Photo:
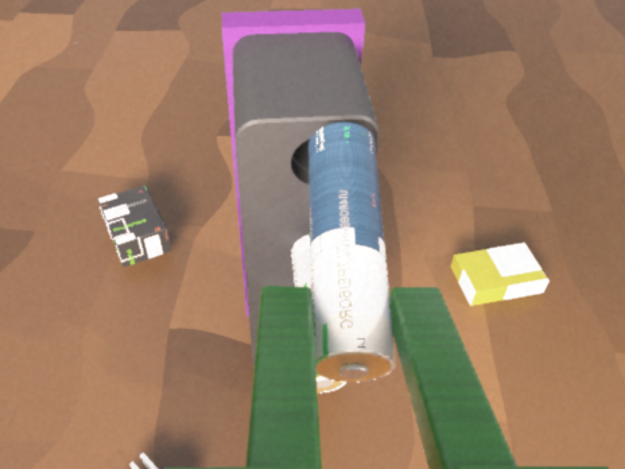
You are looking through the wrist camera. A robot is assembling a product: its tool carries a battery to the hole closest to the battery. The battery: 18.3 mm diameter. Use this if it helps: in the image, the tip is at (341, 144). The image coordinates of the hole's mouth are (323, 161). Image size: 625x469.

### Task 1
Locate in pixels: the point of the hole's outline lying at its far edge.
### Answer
(328, 185)

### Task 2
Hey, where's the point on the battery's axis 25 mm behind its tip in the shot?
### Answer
(345, 218)

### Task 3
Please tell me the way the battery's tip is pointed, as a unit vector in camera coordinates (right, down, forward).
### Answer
[-0.01, -0.83, 0.55]

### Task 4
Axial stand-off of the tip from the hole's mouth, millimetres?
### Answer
3 mm

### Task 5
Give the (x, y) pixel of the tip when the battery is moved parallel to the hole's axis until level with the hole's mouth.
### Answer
(340, 137)

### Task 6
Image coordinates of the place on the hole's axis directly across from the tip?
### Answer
(324, 168)

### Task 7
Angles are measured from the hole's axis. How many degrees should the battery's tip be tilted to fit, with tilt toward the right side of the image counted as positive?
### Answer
-7°

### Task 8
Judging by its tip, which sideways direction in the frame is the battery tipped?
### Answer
Right

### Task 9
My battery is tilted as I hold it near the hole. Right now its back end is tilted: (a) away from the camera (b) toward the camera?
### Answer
a

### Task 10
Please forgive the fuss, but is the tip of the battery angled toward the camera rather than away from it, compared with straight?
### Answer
Yes

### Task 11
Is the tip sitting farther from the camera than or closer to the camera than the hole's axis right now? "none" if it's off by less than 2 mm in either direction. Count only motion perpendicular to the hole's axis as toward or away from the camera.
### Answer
Closer
